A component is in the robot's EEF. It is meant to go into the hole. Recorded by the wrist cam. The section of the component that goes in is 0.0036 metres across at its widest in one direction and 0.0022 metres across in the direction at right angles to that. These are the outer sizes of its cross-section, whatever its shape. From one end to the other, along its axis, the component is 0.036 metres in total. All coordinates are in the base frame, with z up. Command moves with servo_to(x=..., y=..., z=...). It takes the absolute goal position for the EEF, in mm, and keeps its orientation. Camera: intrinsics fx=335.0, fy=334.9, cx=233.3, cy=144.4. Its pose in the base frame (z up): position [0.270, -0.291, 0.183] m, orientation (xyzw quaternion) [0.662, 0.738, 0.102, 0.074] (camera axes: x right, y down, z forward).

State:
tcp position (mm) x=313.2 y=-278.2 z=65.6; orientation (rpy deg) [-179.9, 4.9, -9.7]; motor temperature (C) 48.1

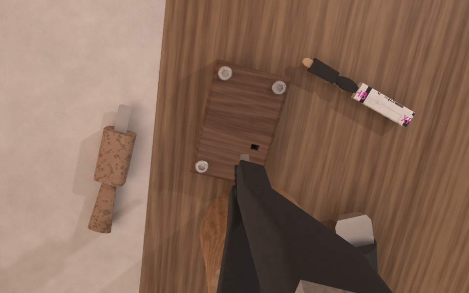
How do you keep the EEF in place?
servo_to(x=313.2, y=-278.2, z=65.6)
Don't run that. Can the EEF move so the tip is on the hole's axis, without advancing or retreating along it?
servo_to(x=314.1, y=-271.5, z=65.6)
